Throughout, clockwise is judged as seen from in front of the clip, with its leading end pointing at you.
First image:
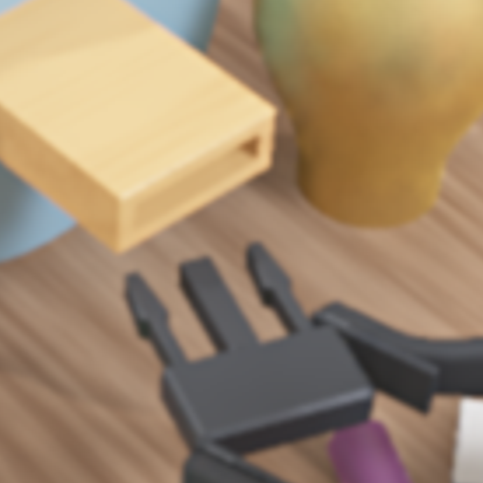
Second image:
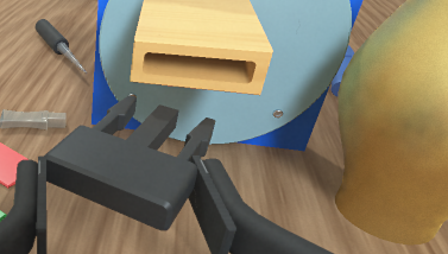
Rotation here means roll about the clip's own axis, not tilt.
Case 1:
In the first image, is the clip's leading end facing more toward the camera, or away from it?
away
